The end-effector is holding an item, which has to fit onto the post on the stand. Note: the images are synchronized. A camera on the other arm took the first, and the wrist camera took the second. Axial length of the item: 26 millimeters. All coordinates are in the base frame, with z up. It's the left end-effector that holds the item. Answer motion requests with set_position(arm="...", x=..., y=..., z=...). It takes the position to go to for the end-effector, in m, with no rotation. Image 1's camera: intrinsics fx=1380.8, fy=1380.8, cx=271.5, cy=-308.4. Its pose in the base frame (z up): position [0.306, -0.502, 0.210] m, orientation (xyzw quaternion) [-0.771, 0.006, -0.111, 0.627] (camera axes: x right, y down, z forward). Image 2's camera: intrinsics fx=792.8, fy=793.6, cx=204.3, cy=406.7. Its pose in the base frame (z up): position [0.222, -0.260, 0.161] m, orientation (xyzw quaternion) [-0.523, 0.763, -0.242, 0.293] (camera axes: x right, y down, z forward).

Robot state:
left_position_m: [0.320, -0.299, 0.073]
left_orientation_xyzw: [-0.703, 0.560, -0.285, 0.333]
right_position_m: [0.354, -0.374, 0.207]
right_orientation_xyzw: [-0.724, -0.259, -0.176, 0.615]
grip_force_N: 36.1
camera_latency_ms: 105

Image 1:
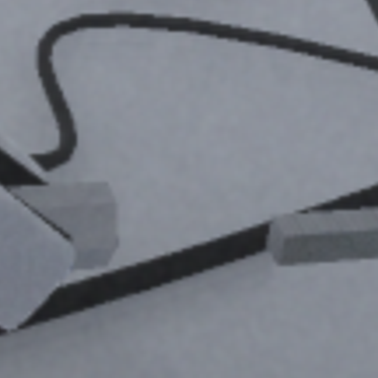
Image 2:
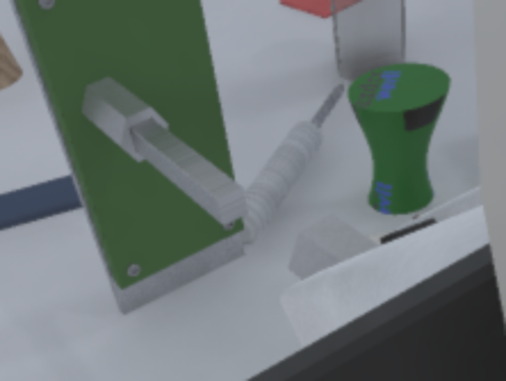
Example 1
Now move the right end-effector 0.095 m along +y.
set_position(arm="right", x=0.354, y=-0.279, z=0.207)
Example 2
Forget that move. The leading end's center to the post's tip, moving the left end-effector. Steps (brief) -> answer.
Now at [0.320, -0.299, 0.073]
Move by [0.031, 0.007, -0.006]
x: 0.320 + 0.031 = 0.351
y: -0.299 + 0.007 = -0.292
z: 0.073 - 0.006 = 0.067
Answer: set_position(arm="left", x=0.351, y=-0.292, z=0.067)
